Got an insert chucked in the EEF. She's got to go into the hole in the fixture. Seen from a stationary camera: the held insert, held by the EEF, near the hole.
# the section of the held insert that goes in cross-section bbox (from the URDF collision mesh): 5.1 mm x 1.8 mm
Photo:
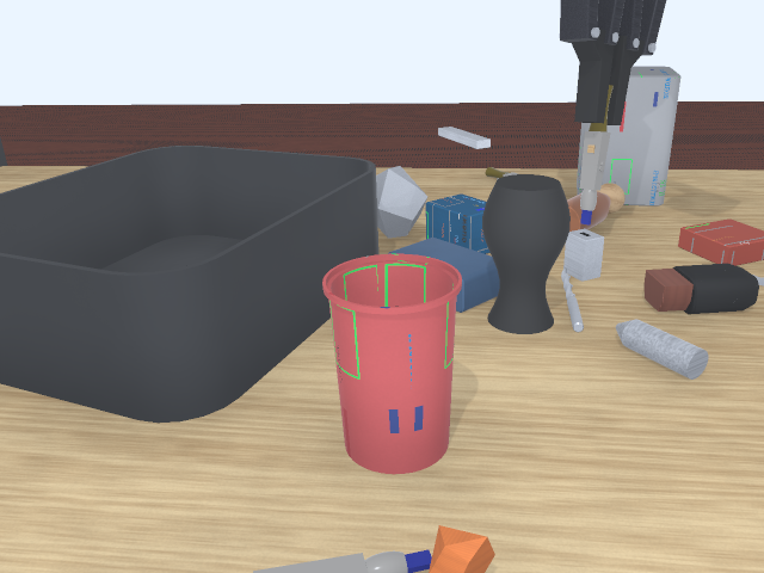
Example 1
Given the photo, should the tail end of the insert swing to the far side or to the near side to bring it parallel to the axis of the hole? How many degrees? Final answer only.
Near side, 13°

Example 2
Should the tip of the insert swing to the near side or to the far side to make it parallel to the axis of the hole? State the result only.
Far side

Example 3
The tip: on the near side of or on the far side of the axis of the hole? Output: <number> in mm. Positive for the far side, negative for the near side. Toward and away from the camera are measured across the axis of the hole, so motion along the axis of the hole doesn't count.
-5.2

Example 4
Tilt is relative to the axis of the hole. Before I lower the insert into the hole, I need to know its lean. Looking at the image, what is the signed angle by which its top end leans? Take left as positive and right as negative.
-2°

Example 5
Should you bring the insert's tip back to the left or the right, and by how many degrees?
The right, 2°

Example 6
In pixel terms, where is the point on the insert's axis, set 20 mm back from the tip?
(590, 186)

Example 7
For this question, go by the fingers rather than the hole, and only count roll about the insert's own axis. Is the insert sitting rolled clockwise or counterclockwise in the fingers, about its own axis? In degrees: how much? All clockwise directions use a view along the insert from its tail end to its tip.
Unclear from this view: probably between 8° clockwise and 48° counterclockwise. A closer look or another angle would help.

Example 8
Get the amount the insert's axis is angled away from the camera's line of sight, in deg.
85°

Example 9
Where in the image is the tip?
(585, 224)

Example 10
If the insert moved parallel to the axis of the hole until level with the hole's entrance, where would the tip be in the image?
(584, 237)

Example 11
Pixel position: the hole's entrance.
(585, 234)

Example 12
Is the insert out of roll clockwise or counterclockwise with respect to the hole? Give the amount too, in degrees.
Hard to tell from this view: probably between 14° clockwise and 42° counterclockwise. I'd look again from closer, or from another side.

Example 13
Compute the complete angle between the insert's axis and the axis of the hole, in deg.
13°
